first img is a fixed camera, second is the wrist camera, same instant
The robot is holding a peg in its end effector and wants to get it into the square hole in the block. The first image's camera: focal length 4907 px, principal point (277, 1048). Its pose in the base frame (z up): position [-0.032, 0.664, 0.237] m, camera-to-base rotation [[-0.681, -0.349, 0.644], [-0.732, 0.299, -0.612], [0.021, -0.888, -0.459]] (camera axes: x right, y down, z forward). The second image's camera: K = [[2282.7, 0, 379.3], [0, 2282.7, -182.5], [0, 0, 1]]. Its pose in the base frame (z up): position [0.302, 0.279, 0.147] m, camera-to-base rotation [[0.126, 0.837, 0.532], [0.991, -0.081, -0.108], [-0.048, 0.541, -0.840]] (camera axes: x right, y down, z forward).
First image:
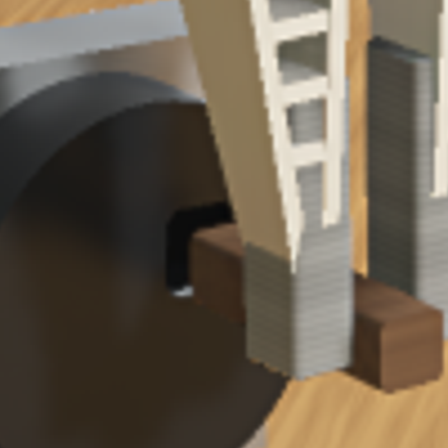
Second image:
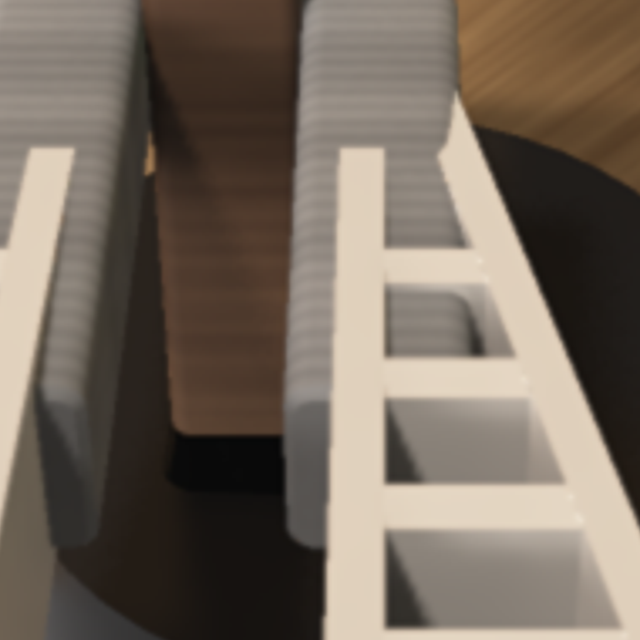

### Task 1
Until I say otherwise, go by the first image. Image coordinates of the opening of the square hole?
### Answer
(202, 247)
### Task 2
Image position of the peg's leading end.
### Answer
(221, 261)
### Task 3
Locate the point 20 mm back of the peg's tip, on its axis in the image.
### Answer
(312, 304)
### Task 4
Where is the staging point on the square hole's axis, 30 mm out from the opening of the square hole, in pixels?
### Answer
(340, 311)
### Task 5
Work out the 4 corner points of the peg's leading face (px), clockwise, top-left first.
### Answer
(190, 234), (250, 218), (252, 289), (191, 304)
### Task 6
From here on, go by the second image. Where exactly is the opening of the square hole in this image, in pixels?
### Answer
(252, 427)
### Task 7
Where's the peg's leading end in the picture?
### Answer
(245, 380)
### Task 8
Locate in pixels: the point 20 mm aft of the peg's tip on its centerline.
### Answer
(234, 160)
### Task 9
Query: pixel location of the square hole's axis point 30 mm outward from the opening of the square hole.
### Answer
(236, 93)
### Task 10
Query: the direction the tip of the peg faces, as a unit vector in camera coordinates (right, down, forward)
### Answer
[0.00, 0.84, 0.54]
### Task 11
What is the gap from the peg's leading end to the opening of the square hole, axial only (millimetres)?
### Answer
3.6
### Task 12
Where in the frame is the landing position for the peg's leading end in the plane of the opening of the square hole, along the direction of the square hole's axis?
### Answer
(247, 416)
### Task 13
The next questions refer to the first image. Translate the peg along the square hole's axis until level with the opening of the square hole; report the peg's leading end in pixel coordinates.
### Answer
(205, 254)
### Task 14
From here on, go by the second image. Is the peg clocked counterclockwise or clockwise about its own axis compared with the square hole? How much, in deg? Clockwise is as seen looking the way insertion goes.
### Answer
3° counterclockwise
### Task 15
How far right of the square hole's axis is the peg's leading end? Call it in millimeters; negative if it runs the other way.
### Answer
-0.3
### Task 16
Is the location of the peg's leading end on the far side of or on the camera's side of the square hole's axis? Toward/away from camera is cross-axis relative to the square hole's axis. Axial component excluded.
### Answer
Far side
